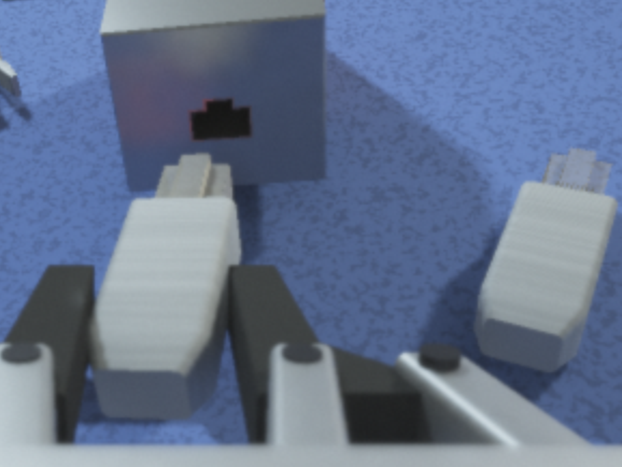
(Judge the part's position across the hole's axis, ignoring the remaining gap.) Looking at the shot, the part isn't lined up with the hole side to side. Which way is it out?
Left
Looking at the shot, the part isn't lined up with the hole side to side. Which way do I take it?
Right
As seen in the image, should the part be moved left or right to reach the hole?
Right
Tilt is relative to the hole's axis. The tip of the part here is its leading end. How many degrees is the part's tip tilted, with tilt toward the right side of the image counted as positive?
7°
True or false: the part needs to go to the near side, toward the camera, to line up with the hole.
False
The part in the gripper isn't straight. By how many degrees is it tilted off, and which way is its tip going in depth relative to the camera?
4°, tip away from the camera
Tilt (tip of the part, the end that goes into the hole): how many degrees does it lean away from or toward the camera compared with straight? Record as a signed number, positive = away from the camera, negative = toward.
4°
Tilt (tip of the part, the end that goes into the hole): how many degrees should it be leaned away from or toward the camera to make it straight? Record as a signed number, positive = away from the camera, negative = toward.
-4°
